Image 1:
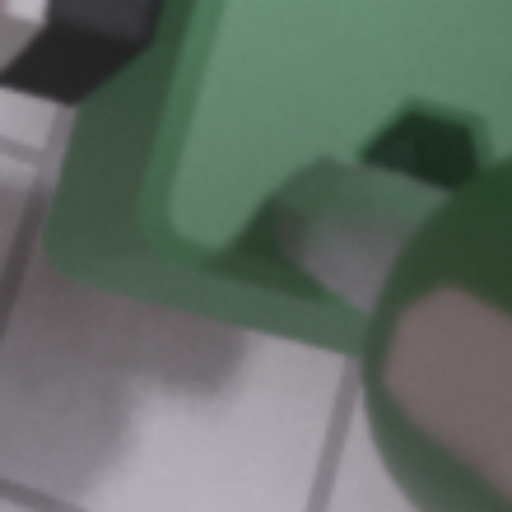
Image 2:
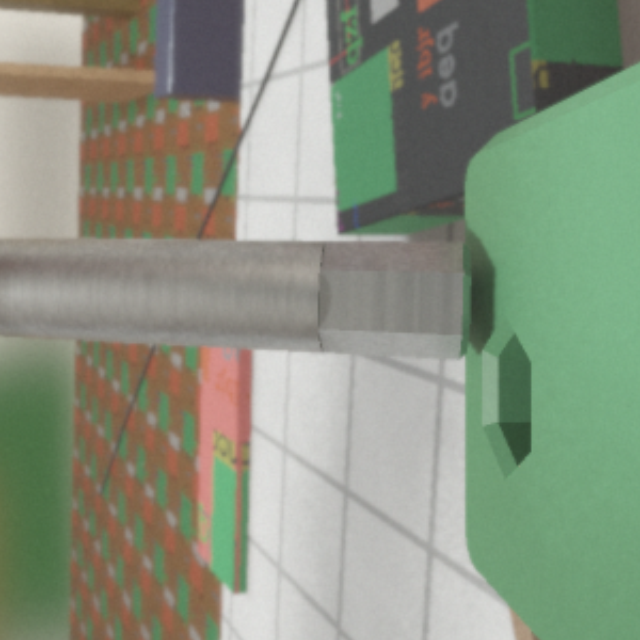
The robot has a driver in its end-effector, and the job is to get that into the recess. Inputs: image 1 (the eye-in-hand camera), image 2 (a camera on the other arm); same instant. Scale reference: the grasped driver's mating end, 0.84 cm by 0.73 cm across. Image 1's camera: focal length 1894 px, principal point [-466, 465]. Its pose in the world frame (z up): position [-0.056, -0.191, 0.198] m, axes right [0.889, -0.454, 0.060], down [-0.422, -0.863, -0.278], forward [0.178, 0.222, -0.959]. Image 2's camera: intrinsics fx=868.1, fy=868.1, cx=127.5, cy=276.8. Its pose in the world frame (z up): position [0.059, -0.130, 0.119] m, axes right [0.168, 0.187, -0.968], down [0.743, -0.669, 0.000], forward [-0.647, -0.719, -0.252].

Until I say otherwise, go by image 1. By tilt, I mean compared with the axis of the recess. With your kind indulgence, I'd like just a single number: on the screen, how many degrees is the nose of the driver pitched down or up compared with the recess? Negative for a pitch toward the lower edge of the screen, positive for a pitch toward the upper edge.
+12°

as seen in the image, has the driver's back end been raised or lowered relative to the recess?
it's been lowered.

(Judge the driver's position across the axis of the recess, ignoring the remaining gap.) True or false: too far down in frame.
True

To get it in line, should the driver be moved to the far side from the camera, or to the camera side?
To the far side from the camera, 7.6 mm.

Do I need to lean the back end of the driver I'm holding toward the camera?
No.
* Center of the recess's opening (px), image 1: [427, 170]
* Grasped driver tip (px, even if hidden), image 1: [328, 212]
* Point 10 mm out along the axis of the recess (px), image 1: [496, 154]
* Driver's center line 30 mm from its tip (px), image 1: [484, 295]
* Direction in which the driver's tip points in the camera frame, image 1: [0.12, -0.28, 0.95]
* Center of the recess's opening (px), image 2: [505, 397]
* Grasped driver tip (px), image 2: [468, 301]
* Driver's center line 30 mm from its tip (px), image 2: [77, 289]
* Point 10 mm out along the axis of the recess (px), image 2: [349, 395]
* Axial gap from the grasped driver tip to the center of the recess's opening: 0.9 mm
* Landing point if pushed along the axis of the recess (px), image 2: [482, 301]
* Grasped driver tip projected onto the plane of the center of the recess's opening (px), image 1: [323, 214]
